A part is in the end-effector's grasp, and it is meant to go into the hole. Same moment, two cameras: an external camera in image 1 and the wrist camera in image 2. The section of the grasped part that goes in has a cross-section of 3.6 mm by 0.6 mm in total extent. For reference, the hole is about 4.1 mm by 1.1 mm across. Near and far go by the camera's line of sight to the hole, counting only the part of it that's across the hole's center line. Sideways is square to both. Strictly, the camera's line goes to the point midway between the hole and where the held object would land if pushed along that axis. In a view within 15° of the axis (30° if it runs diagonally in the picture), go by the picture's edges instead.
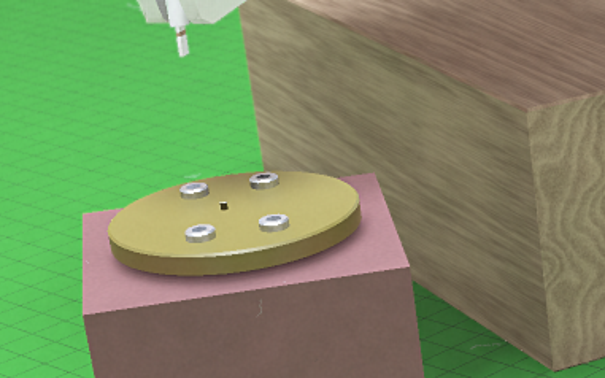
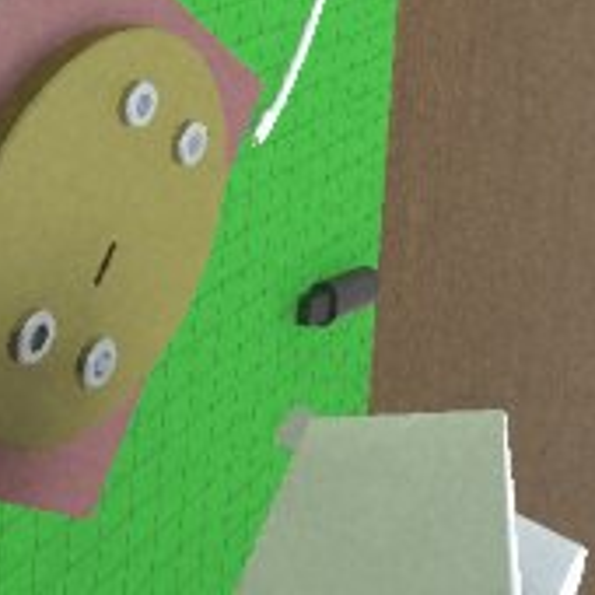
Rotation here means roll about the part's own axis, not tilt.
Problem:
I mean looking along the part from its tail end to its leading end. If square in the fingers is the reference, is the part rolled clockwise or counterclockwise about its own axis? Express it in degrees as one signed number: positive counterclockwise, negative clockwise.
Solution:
15.2
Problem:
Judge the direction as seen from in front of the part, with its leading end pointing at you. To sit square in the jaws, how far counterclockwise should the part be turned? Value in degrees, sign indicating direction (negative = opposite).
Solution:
15.2
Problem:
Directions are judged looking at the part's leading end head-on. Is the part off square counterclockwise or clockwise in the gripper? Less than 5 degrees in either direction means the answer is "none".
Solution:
Clockwise
